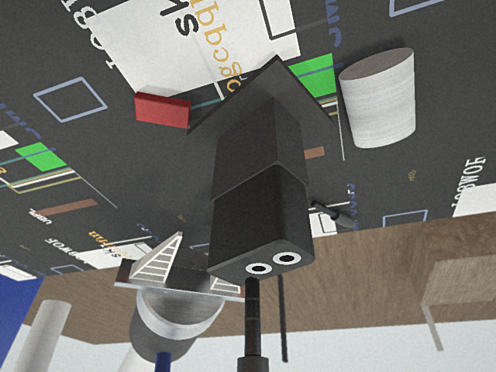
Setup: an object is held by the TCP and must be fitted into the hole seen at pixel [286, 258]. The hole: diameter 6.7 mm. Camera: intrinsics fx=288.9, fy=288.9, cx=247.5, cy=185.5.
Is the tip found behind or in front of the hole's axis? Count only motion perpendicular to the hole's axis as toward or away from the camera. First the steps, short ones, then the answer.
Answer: Tip at (252, 278), hole at (286, 258)
Gap along the axis ≈ 7.0 mm
Pushed straight in, it lands at (252, 263)
Its miss has a component of 4.0 px away from the viewer
Scale that way ≈ 1.0 px/mm
Offset = 4.0 / 1.0 = 4.0 mm
Answer: Behind

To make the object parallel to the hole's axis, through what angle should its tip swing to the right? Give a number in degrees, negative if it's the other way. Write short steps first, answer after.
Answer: Tip at (252, 278)
30 mm back along its center line: (252, 358)
If it were straight, that would be at (251, 358)
The difference has a component of 1.3 px to the right
At about 2.74 px/mm, that's 1.3 / 2.74 = 0.5 mm
Its rear end leans asin(0.5 / 30) = 1° that way, so its tip points to the left
Answer: 1

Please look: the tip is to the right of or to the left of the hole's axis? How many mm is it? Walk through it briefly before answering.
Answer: Tip at (252, 278), hole at (286, 258)
Gap along the axis ≈ 7.0 mm
Pushed straight in, it lands at (252, 263)
Its miss has a component of 34.7 px to the left
Scale that way ≈ 2.29 px/mm
Offset = 34.7 / 2.29 = 15.2 mm
Answer: Left, 15.2 mm

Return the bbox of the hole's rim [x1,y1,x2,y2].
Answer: [279, 254, 294, 261]

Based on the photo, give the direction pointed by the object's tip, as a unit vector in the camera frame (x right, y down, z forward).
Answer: [0.00, -0.78, 0.63]

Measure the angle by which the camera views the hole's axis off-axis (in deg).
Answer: 65°
